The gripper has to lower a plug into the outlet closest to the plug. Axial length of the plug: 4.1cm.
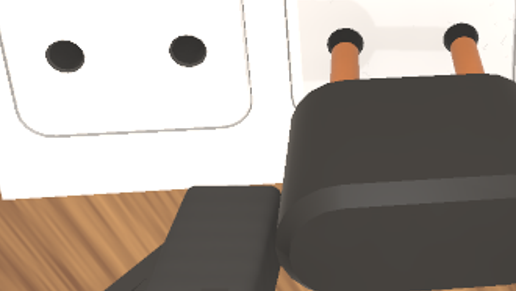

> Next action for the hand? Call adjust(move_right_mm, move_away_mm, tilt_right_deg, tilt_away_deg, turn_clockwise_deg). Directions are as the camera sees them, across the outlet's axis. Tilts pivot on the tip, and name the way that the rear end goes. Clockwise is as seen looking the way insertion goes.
adjust(0.0, 0.0, 0, 0, 0)
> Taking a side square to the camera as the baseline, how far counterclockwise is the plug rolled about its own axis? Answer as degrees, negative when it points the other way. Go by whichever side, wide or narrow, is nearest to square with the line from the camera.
-6
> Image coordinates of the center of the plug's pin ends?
(404, 49)
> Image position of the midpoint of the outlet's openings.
(403, 41)
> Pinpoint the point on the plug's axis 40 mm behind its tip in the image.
(427, 238)
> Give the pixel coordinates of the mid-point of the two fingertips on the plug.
(424, 217)
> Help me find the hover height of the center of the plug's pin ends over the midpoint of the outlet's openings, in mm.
2.6 mm
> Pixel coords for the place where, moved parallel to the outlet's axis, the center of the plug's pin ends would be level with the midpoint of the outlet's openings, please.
(403, 41)
